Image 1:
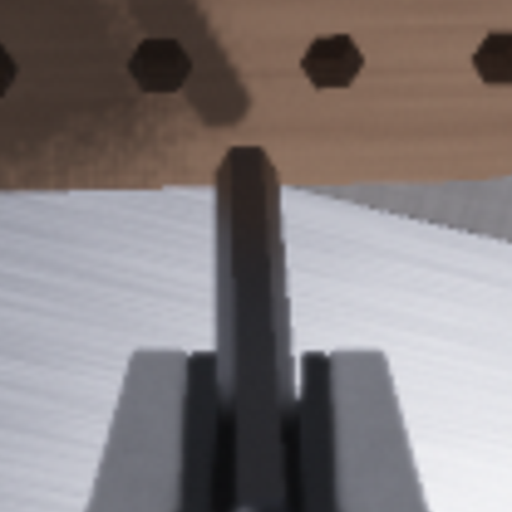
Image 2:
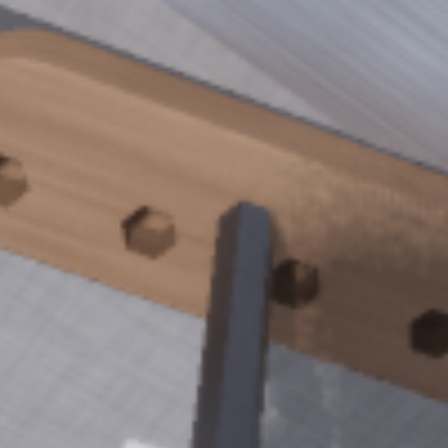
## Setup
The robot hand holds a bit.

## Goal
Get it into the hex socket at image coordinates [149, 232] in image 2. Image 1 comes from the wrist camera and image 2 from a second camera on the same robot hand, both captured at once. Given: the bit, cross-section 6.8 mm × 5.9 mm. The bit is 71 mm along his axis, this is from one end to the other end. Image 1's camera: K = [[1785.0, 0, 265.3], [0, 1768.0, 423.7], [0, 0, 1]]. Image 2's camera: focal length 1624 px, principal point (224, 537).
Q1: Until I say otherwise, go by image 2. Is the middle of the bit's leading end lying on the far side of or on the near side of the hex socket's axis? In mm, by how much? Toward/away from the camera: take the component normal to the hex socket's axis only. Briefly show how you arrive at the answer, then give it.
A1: Image 2: tip at (247, 224), hex socket at (149, 232)
Image 1: tip at (246, 171), hex socket at (332, 62)
Let g be the gap along the axis, d the offset away from image 2's camera, and s the offset to the right in image 2
s ≈ 11.0 mm
In image 2 it looks -3.5 mm out along the axis: 0.43 g + 0.9 d - 0.06 s = -3.5
In image 1 it looks 9.1 mm out along the axis: 0.42 g - 0.91 d - 0.05 s = 9.1
Solving: g = 7.9 mm, d = -6.9 mm
=> 6.9 mm to the near side
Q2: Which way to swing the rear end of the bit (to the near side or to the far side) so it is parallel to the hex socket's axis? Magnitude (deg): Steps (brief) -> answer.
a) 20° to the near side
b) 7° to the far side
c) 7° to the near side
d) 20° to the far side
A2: If it were straight, the bit would be seen about 24° from end-on
It's seen about 31° from end-on
Its rear end leans 31 - 24 = 7° to the far side, so its tip points to the near side
=> c
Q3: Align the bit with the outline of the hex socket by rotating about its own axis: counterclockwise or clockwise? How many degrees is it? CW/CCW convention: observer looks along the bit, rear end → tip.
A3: 0°
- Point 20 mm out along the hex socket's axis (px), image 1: (351, 146)
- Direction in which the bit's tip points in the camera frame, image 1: [-0.03, -0.49, 0.87]
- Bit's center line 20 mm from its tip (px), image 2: (237, 324)
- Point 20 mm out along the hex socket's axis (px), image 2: (131, 310)
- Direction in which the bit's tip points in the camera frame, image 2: [0.06, -0.66, 0.75]
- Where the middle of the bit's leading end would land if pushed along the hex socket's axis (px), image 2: (250, 195)
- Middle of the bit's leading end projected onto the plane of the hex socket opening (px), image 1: (242, 138)
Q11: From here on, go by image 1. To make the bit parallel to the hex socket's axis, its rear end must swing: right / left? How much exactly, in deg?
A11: 1° right
